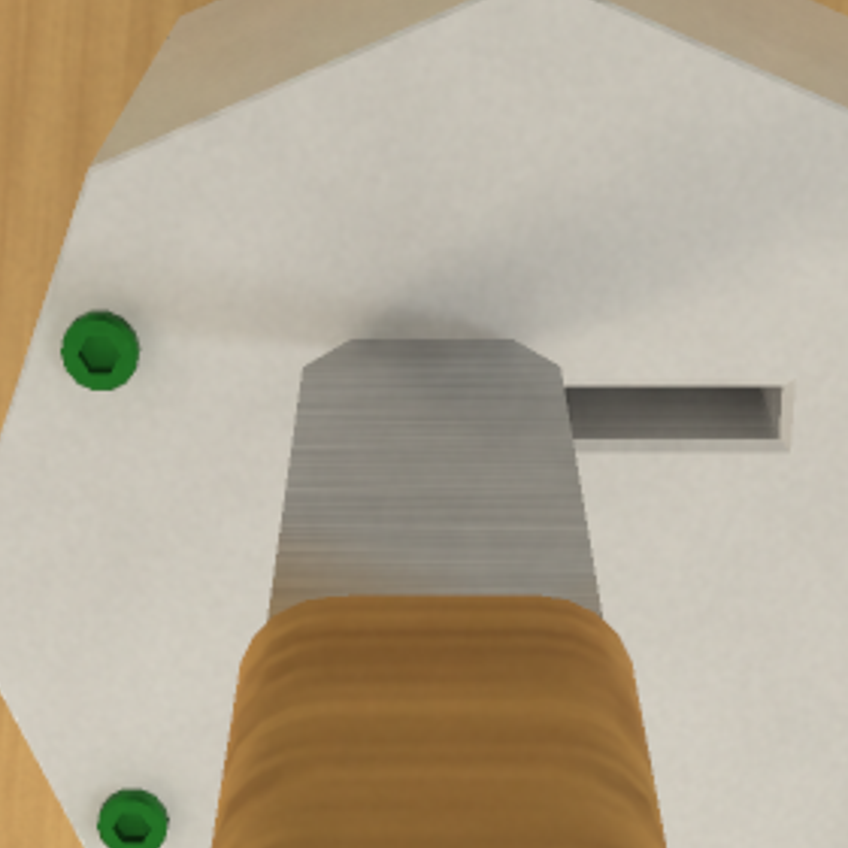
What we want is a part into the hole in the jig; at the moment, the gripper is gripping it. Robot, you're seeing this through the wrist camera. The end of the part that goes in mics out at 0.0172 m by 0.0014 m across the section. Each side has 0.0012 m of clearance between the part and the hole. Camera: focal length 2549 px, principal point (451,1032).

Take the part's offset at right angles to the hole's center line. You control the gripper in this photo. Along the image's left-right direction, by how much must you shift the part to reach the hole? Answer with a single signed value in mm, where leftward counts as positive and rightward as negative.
-14 mm
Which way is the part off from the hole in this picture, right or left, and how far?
Left, 14 mm
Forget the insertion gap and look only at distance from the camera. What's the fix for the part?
Move it away from the camera.
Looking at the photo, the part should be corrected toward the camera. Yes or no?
No
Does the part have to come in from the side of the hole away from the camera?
No
